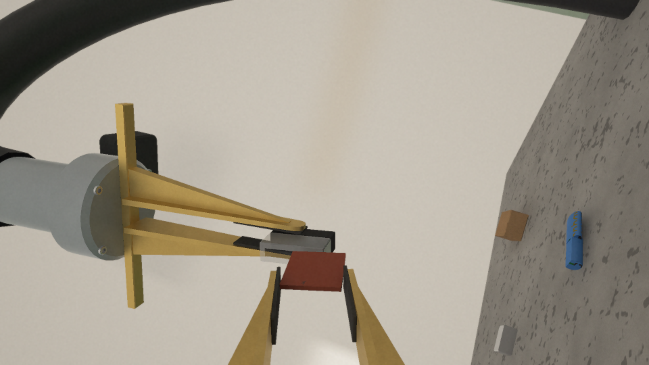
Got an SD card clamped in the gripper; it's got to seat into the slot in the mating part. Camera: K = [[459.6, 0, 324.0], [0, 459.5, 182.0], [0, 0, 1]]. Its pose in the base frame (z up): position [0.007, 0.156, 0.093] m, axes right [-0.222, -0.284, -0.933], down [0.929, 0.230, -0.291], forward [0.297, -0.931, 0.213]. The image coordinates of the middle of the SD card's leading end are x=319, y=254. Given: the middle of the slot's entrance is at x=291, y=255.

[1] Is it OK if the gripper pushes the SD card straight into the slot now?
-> No. Tilt the SD card's tail end 9 degrees left, pivoting on its leading end. Shift the SD card 15 mm left and 4 mm down in the image. Then slide it straight in.

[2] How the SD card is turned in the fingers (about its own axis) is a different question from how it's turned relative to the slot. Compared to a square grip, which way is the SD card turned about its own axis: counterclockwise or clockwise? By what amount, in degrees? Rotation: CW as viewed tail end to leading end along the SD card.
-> 0 degrees

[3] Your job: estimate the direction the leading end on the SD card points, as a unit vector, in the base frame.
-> [0.02, -0.98, 0.19]

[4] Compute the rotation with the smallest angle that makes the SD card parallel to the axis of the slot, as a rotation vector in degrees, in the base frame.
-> [9, 0, -1]

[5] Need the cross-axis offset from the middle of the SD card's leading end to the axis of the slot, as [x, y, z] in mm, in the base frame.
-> [7.3, 0.4, 13.6]

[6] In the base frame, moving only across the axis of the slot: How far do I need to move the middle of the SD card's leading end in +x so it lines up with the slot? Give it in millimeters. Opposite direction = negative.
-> 7

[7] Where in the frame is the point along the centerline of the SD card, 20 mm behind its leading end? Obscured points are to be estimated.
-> x=313, y=274

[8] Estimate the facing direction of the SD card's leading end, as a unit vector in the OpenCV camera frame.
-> [0.10, -0.26, 0.96]

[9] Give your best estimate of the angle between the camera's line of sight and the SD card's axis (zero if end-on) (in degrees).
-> 25

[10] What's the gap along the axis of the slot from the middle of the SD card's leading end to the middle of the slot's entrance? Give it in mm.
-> 4 mm

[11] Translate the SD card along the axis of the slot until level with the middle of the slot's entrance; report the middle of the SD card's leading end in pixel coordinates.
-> x=321, y=250

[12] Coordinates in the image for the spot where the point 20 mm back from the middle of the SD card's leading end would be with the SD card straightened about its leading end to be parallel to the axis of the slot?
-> x=306, y=272
